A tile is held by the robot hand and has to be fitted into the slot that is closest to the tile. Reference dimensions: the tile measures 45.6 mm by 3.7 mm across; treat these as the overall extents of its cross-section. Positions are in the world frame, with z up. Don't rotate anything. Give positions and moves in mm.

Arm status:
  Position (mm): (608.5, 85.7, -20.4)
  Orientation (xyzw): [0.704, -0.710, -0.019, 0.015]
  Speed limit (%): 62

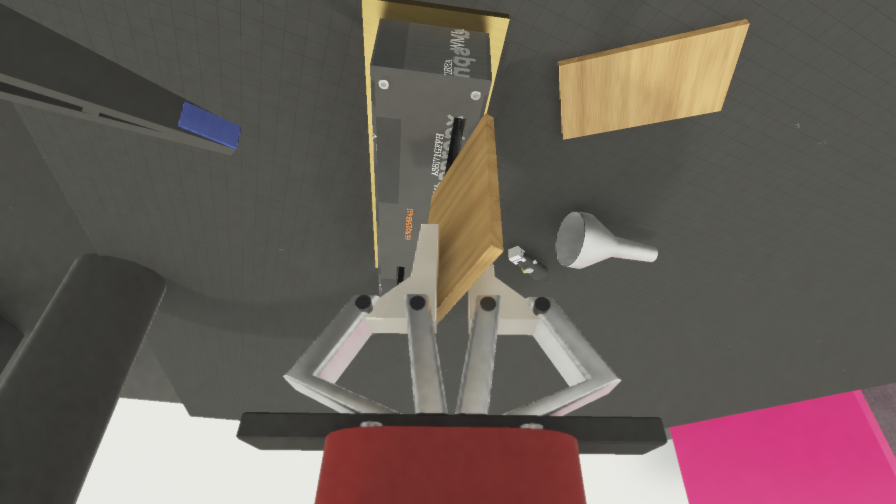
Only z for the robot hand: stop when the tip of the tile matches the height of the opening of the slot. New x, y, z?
(608.5, 85.7, -31.9)
